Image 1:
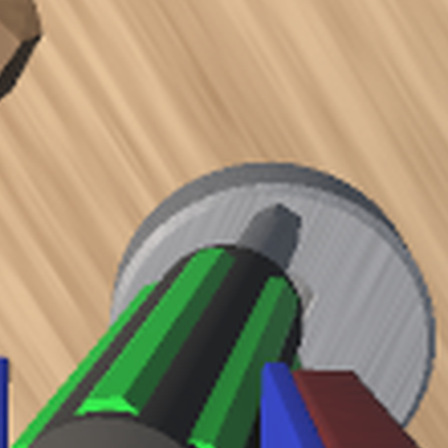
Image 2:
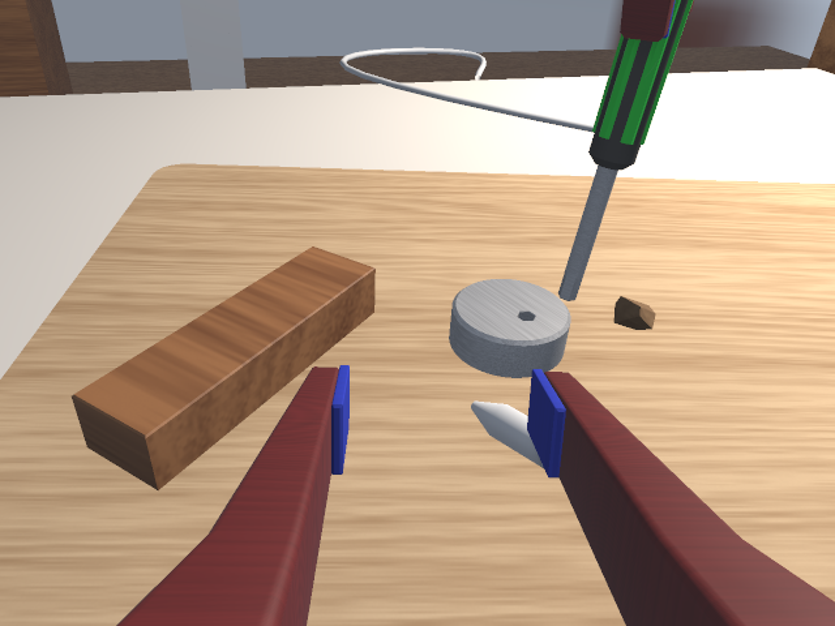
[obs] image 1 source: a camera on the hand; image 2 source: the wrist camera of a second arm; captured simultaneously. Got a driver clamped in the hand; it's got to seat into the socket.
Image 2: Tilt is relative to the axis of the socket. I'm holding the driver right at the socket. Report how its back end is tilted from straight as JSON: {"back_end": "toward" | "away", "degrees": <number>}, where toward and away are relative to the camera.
{"back_end": "away", "degrees": 7.9}

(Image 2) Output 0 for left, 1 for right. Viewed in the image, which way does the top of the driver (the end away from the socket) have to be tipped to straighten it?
0

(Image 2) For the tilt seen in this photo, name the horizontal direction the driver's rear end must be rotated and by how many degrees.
Left, 5.6°

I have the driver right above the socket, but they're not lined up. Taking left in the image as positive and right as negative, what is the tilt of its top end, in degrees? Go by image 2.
-5.6°

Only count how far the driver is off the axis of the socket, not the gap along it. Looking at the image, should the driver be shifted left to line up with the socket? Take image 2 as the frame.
Yes

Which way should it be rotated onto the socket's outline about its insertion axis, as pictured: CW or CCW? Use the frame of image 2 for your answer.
CW

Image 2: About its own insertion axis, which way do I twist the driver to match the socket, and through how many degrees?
Clockwise, through 22.0 degrees.
